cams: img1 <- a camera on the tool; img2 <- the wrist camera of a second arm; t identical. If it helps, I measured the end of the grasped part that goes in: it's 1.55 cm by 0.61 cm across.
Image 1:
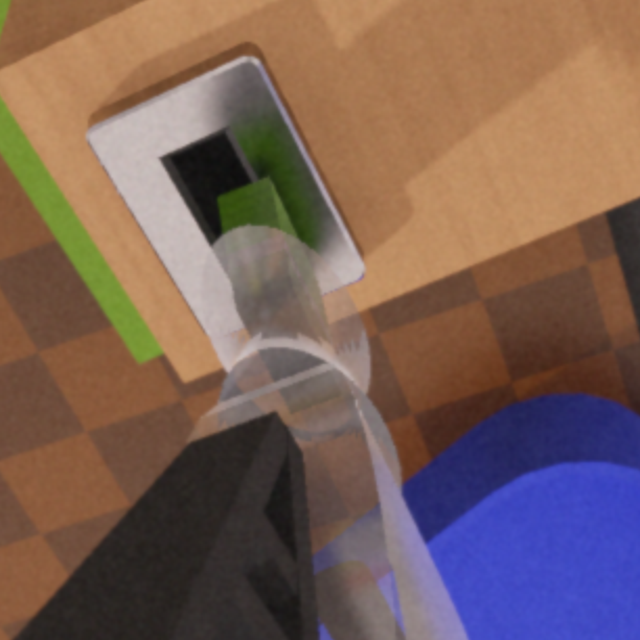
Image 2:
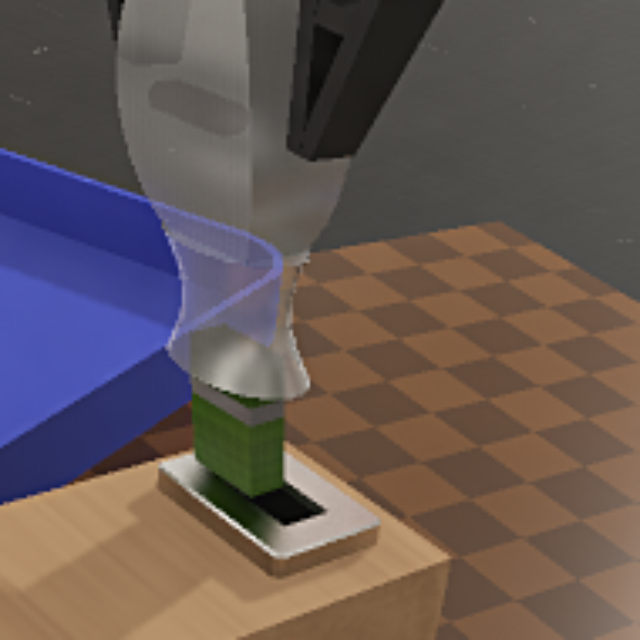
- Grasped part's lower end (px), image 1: (268, 237)
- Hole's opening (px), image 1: (230, 208)
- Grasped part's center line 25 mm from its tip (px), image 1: (297, 380)
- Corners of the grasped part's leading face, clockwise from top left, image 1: (219, 196), (268, 176), (315, 276), (268, 294)
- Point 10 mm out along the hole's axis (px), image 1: (230, 254)
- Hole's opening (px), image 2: (269, 491)
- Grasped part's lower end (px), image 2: (239, 473)
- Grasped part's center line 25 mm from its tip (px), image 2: (235, 315)
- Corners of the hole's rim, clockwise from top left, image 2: (218, 472), (253, 462), (320, 510), (285, 522)
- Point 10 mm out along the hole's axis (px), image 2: (276, 433)
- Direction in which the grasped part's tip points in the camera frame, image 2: [-0.01, 0.83, 0.56]
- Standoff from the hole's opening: 0.0016 m
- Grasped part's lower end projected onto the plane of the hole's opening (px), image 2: (238, 482)
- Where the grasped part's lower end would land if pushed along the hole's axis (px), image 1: (268, 230)
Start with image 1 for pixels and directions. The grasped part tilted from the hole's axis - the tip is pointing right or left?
Left
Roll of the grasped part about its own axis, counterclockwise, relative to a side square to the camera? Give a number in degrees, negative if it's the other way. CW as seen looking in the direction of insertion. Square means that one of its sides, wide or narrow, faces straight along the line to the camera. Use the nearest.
12
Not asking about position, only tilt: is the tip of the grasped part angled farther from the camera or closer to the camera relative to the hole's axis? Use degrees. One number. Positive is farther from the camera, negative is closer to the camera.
-5
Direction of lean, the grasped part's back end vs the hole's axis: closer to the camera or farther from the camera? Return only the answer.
Farther
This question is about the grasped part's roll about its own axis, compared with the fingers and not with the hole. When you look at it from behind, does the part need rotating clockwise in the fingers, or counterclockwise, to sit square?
counterclockwise
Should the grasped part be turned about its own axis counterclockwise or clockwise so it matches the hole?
Counterclockwise
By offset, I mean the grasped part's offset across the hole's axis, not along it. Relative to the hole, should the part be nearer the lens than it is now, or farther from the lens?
Nearer
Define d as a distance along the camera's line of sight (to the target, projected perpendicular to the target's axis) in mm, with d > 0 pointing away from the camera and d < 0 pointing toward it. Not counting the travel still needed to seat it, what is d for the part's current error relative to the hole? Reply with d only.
2.8
